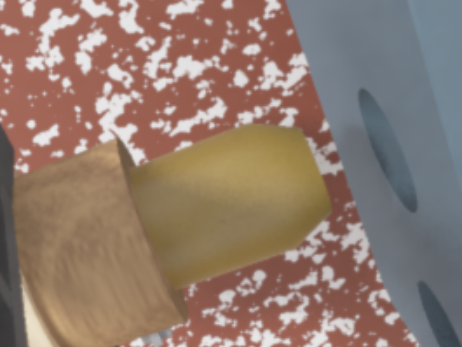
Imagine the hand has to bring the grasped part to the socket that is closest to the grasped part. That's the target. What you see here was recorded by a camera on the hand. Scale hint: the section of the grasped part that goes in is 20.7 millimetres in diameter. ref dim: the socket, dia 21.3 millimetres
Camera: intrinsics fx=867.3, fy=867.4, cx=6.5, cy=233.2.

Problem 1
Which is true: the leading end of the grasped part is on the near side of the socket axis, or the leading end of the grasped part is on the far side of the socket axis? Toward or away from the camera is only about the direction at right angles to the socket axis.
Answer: Near side
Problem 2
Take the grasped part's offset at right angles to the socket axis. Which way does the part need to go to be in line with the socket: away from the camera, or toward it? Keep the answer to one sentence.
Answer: It needs to go away from the camera.
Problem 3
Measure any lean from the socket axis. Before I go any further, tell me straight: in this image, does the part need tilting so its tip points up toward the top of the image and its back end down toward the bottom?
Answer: Yes
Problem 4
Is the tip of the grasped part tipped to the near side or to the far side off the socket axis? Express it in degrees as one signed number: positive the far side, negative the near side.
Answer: -1
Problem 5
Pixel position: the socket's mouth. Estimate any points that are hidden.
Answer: [386, 150]
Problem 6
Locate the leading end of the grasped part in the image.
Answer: [314, 169]
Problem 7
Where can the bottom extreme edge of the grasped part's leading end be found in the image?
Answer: [331, 212]
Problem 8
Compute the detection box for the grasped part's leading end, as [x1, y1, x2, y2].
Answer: [298, 127, 331, 212]
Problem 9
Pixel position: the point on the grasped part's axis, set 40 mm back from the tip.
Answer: [72, 258]
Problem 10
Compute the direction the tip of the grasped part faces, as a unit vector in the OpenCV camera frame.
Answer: [0.90, -0.35, -0.26]
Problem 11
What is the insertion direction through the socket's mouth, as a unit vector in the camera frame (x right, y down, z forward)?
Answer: [0.90, -0.37, -0.23]
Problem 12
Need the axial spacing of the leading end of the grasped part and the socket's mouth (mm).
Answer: 12 mm
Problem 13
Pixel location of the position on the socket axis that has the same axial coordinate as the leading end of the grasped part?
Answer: [313, 179]
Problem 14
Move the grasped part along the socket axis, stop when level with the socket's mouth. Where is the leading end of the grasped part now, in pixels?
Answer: [392, 138]
